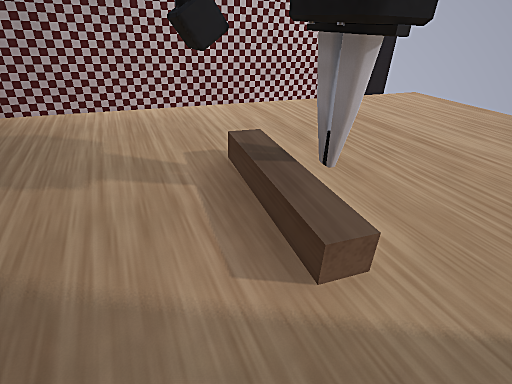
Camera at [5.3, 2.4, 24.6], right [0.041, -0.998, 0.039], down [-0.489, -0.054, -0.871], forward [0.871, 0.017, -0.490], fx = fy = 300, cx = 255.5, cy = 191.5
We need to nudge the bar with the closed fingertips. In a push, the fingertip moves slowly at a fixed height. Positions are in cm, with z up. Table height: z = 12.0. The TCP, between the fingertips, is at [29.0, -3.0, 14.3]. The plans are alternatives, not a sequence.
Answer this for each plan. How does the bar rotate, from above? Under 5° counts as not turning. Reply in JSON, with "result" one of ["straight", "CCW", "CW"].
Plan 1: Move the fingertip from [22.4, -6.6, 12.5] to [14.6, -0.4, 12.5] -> {"result": "CW"}
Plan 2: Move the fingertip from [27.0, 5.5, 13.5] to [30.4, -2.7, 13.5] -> {"result": "CW"}
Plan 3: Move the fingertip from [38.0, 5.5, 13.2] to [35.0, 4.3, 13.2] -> {"result": "straight"}
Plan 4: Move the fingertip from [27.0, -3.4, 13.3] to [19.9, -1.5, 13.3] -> {"result": "CW"}
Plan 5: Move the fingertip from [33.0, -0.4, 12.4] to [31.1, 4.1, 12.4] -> {"result": "CCW"}
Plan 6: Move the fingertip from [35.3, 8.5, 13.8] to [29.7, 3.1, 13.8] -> {"result": "CW"}
